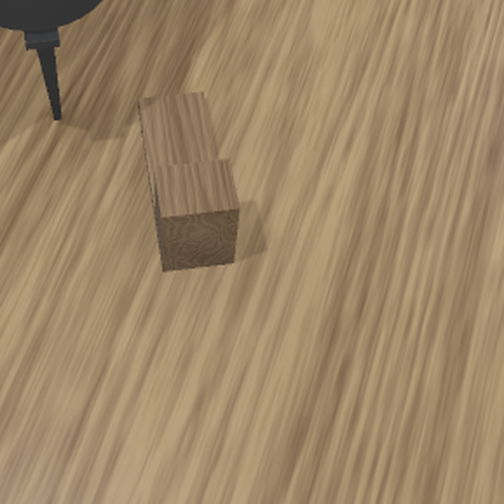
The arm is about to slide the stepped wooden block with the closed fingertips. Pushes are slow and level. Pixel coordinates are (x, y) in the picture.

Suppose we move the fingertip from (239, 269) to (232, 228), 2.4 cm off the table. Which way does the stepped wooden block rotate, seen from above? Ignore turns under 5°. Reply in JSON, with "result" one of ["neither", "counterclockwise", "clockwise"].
{"result": "counterclockwise"}
